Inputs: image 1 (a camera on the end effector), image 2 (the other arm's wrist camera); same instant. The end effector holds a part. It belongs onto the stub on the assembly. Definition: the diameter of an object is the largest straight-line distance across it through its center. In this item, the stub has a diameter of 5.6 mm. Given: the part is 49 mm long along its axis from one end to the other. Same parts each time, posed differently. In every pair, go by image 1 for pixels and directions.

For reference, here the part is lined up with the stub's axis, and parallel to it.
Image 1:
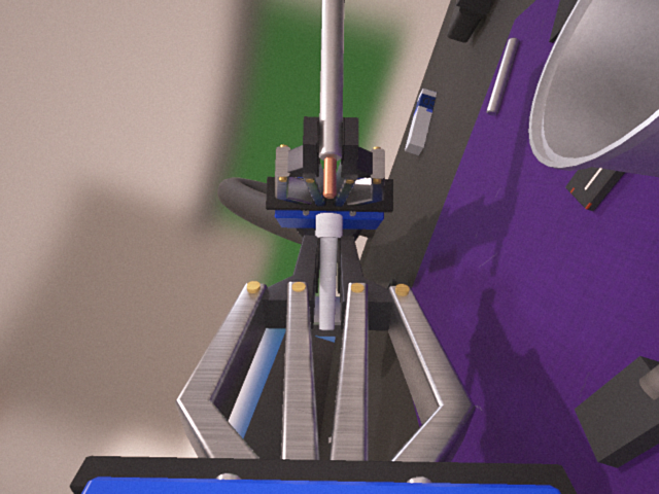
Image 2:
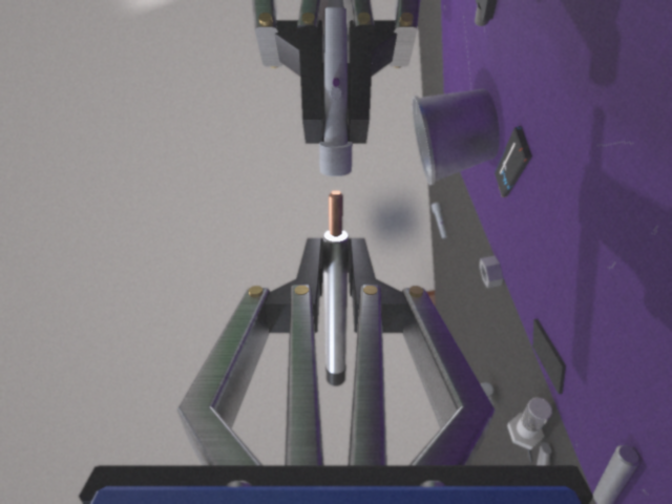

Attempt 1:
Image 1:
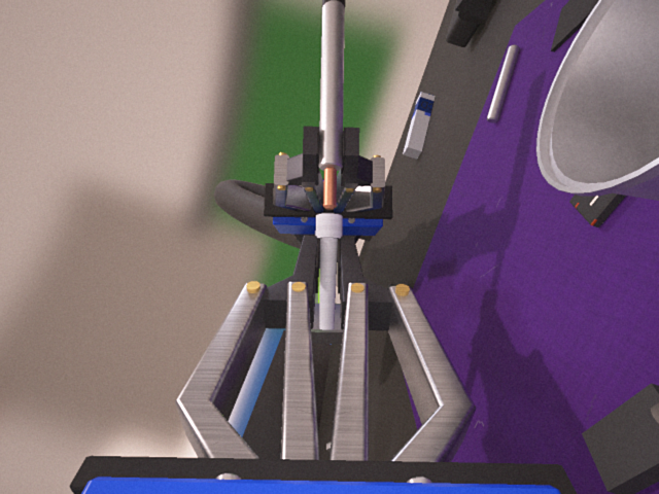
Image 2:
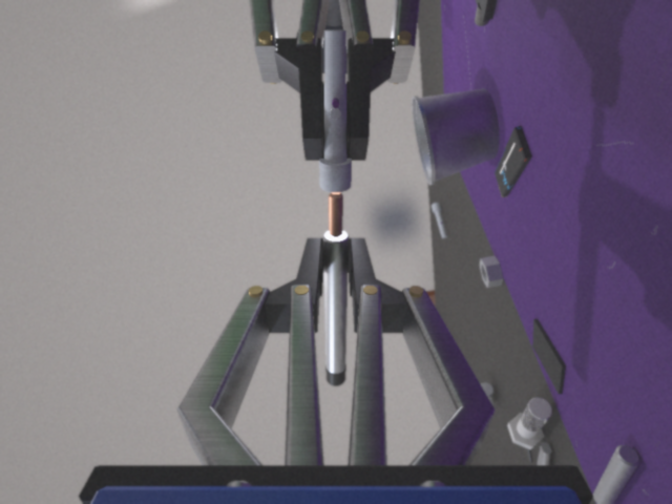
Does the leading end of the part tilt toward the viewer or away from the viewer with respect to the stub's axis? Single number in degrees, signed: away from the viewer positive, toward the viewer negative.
-3

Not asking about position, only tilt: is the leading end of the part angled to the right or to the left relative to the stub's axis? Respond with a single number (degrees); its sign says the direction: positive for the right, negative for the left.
0

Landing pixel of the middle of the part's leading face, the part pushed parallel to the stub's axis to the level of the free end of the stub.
(329, 209)

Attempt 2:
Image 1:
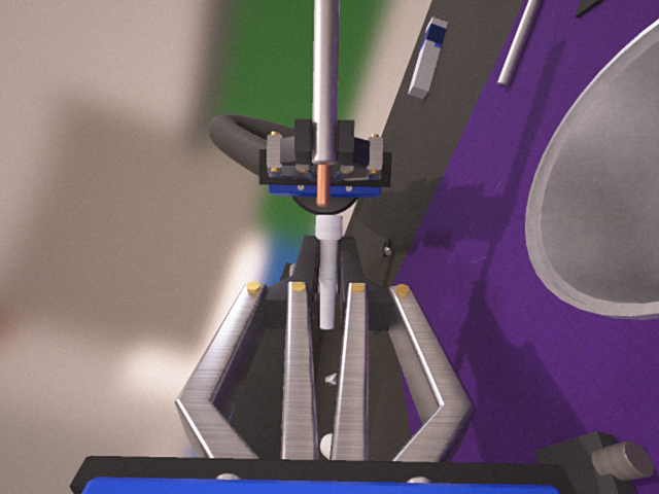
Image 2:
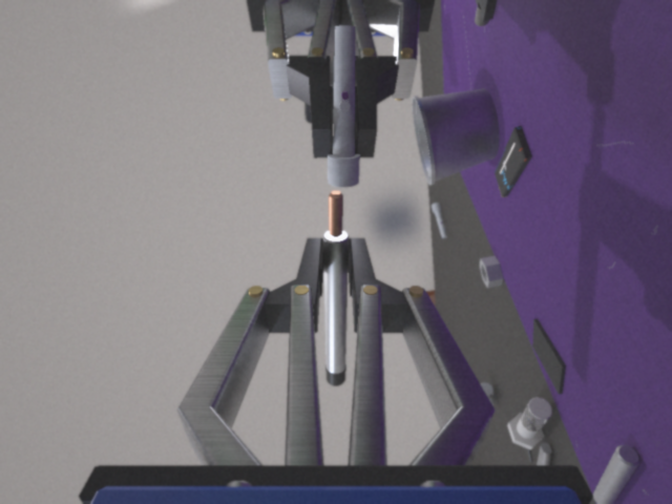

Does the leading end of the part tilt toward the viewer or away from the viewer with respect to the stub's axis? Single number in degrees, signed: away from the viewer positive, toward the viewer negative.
+3

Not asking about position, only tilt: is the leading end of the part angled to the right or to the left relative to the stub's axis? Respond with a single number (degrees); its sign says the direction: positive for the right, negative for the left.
0

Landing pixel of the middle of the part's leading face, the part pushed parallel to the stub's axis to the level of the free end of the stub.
(329, 206)

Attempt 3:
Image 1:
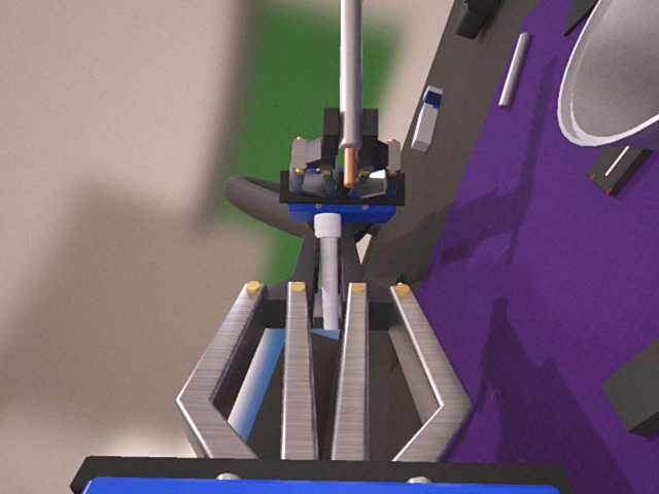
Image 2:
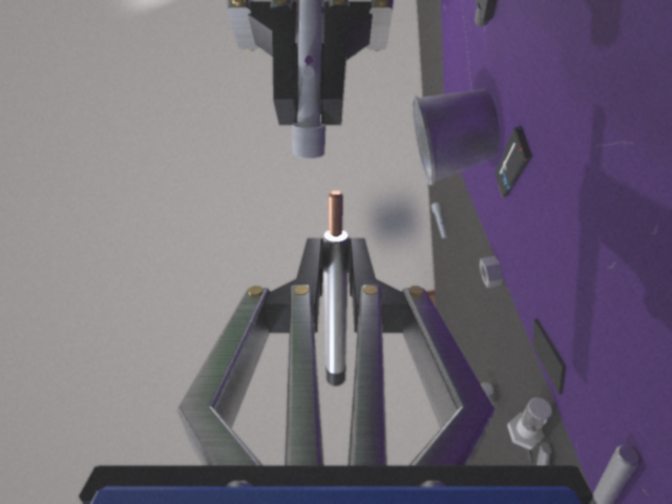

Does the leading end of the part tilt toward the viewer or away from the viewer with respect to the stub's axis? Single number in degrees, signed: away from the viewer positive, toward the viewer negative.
0

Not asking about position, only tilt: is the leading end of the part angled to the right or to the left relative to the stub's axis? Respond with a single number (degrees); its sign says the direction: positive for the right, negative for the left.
-3

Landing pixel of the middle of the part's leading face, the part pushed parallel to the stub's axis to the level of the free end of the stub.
(328, 185)
